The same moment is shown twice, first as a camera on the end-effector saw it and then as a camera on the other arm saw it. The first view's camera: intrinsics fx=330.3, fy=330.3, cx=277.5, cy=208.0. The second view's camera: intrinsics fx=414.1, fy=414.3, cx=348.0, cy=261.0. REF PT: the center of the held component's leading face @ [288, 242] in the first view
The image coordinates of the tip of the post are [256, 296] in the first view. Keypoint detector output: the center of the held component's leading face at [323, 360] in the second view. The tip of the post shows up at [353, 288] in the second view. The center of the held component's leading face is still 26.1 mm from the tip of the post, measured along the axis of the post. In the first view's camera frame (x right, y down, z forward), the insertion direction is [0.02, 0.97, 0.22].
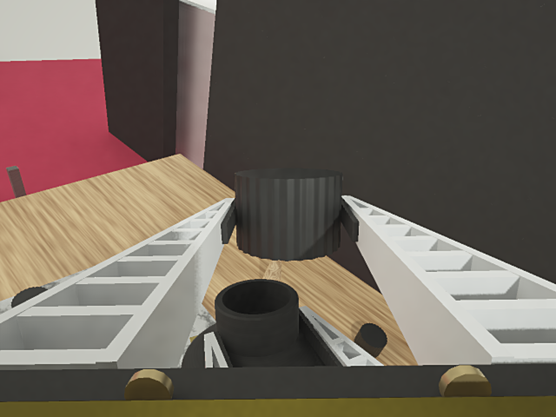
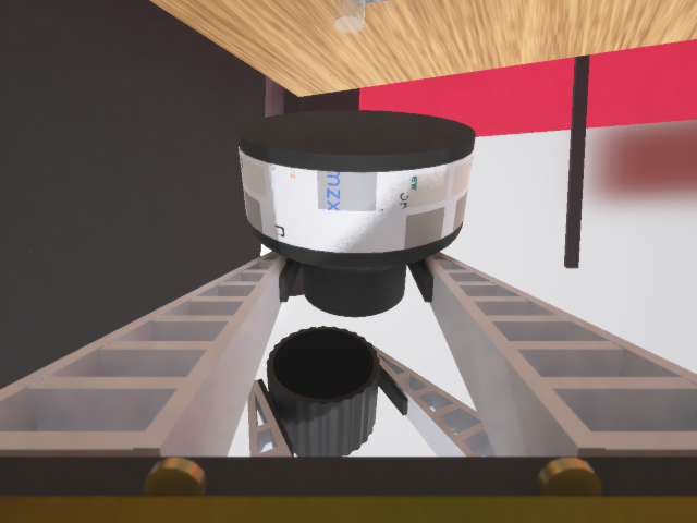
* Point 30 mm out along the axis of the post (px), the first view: [254, 231]
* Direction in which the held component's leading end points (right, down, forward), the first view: [0.01, 0.98, 0.21]
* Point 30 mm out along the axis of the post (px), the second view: [352, 351]
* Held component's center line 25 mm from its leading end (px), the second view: [323, 407]
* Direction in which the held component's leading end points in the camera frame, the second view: [0.03, -0.88, -0.48]
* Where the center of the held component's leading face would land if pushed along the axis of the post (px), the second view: [321, 303]
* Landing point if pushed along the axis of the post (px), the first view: [289, 299]
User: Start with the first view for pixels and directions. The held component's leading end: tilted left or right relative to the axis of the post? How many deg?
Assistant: Left, 1°
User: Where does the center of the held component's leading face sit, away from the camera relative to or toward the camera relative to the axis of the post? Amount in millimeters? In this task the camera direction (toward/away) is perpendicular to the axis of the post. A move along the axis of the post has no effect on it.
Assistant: Toward, 4.1 mm
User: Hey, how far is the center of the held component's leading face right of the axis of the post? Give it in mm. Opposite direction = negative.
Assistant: 14.2
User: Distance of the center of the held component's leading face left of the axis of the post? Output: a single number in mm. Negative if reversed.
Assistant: -14.2
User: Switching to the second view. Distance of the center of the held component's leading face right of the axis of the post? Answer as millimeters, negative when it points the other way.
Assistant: -11.5
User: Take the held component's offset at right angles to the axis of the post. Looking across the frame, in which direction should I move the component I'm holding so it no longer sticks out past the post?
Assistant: To the right.
